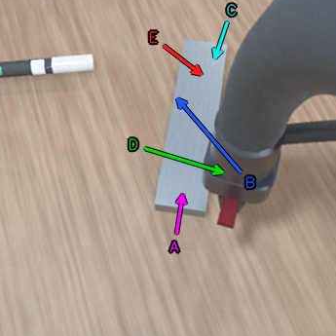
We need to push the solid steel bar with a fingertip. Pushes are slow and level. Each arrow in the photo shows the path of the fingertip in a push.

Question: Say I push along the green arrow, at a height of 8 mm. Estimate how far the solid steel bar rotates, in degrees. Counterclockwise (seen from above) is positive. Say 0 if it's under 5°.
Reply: 35
